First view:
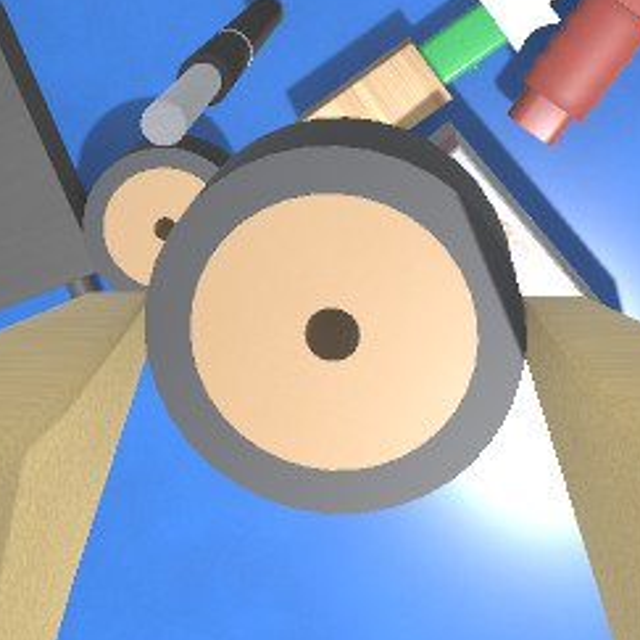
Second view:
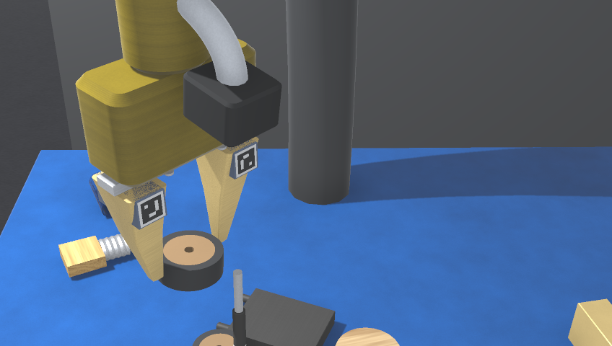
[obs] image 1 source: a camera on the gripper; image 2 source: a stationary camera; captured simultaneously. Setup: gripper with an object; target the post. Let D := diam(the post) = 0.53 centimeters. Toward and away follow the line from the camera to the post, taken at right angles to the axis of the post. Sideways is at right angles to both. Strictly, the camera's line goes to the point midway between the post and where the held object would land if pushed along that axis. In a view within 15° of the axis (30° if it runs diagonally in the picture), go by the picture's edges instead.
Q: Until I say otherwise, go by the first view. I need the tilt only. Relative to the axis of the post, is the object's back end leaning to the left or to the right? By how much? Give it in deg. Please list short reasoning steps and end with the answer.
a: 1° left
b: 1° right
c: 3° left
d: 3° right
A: Leading end at [344, 280]
10 mm back along its center line: [336, 315]
If it were straight, that would be at [342, 315]
The difference has a component of 5.3 px to the left
At about 9.45 px/mm, that's 5.3 / 9.45 = 0.6 mm
Its back end leans asin(0.6 / 10) = 3° that way, so its leading end points to the right
=> c
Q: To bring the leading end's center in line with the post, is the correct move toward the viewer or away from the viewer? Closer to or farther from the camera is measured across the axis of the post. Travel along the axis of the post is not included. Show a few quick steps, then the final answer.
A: The first view: leading end at [344, 280], post at [163, 123]
The second view: leading end at [189, 270], post at [237, 272]
Let g be the gap along the axis, d the offset away from the first view's camera, and s the offset to the right in the first view
s ≈ 25.9 mm
In the first view it looks -0.6 mm out along the axis: 0.28 g + 0.89 d - 0.37 s = -0.6
In the second view it looks 1.8 mm out along the axis: 0.77 g + 0.6 d - 0.22 s = 1.8
Solving: g = 2.5 mm, d = 9.3 mm
=> toward
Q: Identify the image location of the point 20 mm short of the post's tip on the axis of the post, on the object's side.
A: [123, 167]
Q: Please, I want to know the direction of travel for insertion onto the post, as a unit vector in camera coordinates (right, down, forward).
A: [0.03, -0.14, 0.99]
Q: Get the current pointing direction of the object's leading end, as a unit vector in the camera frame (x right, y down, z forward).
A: [0.08, -0.13, 0.99]
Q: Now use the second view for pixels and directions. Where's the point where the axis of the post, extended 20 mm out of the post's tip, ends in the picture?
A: [236, 244]
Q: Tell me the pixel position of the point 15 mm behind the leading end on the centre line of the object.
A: [189, 249]
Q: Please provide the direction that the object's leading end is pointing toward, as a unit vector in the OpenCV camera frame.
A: [-0.07, 0.86, 0.50]
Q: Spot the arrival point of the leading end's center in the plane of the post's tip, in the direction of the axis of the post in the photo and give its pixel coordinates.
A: [189, 274]
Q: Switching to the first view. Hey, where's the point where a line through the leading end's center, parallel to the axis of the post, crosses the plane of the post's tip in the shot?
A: [344, 272]
